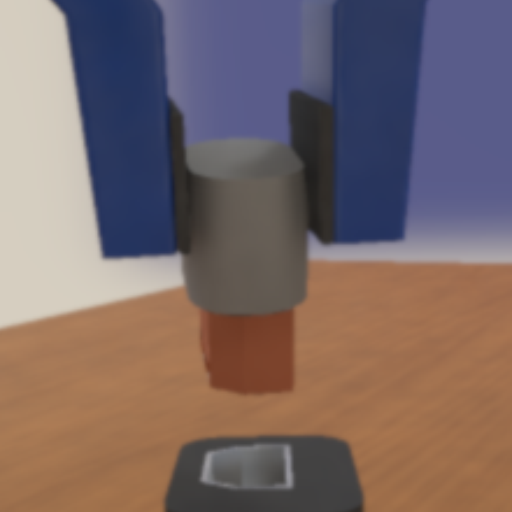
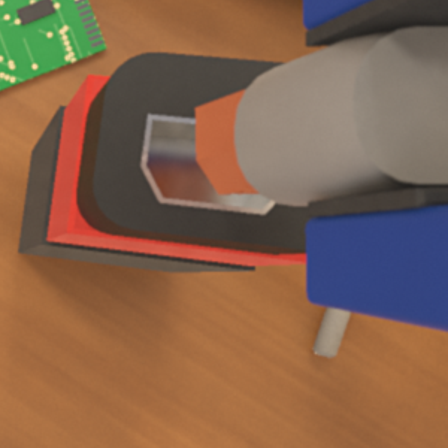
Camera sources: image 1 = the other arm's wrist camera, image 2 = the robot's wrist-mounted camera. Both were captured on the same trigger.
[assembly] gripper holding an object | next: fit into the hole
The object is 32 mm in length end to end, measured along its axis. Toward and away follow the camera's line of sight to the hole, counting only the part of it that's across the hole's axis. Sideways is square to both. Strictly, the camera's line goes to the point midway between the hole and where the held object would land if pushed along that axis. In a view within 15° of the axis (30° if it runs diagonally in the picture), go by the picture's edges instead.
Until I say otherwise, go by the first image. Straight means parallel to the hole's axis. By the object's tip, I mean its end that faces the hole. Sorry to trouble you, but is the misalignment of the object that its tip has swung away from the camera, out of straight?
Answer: Yes
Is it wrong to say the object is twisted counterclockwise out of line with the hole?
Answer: No
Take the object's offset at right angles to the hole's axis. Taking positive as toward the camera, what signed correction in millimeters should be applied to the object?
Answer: -1.6 mm
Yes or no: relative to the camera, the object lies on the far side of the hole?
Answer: No
